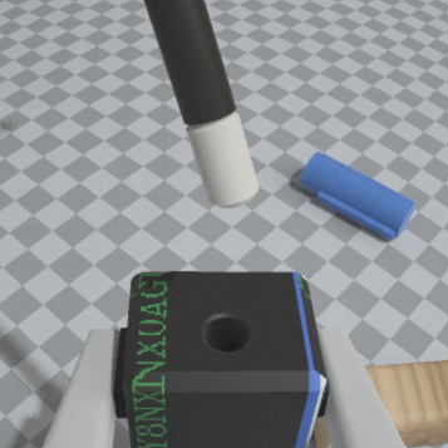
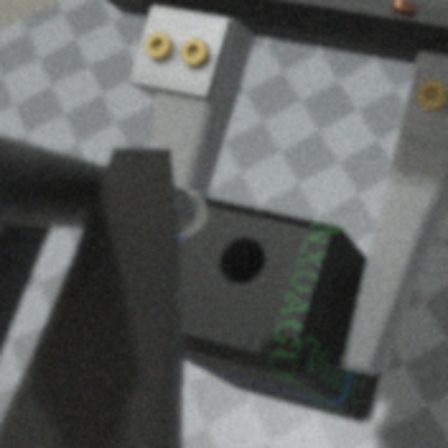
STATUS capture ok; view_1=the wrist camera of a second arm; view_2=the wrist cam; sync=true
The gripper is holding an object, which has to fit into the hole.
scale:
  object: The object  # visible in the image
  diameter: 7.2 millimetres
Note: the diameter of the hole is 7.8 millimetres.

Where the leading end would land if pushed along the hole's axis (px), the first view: (226, 331)
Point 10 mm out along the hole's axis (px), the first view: (229, 288)
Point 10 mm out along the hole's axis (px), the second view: (222, 244)
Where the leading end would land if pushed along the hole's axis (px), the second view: (242, 261)
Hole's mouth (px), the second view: (242, 260)
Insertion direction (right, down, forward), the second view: [0.20, 0.38, 0.90]

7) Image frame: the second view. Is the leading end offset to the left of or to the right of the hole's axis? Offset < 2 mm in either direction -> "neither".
neither
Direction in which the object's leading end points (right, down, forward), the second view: [-0.03, 0.09, 1.00]
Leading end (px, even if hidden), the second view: (185, 212)

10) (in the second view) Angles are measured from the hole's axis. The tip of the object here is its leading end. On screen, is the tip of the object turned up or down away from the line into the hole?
up
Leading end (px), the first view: (235, 199)
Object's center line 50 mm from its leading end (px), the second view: (113, 199)
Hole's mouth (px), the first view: (226, 332)
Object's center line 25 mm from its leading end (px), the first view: (182, 25)
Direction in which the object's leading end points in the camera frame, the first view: [0.29, 0.81, 0.51]

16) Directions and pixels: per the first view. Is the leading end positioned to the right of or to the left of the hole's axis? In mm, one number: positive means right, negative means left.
0.0

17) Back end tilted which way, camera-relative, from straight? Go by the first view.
Away from the camera.
